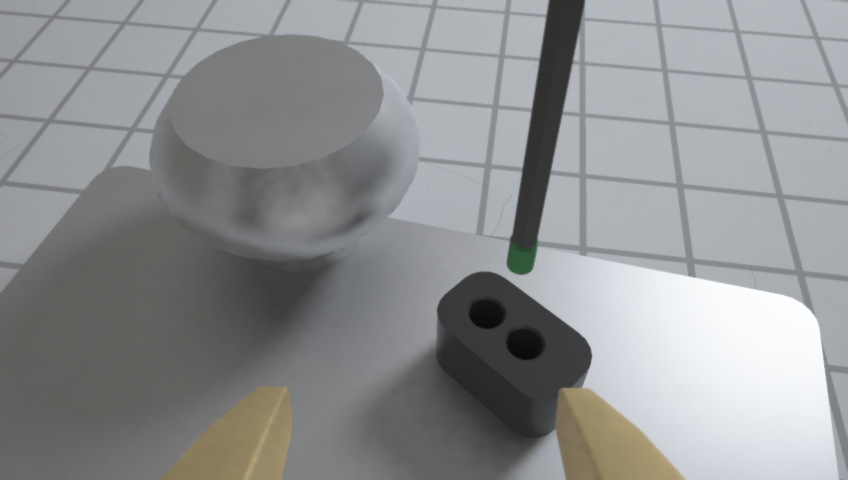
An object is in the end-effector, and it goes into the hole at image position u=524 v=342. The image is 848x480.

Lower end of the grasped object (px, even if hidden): [519, 266]
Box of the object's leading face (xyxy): [509, 258, 529, 274]
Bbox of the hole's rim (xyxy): [506, 327, 543, 358]
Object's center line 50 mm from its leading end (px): [543, 135]
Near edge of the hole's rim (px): [521, 358]
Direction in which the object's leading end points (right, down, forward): [0.00, 0.64, 0.77]
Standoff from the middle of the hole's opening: 45.4 mm
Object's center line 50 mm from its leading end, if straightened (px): [543, 135]
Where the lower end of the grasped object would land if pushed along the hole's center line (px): [505, 347]
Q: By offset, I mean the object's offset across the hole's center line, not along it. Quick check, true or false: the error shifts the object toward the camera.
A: True
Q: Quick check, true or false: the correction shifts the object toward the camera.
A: False
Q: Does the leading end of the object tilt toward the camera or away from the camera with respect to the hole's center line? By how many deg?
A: 0°
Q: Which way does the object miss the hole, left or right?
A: left
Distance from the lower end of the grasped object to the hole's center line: 7.1 mm
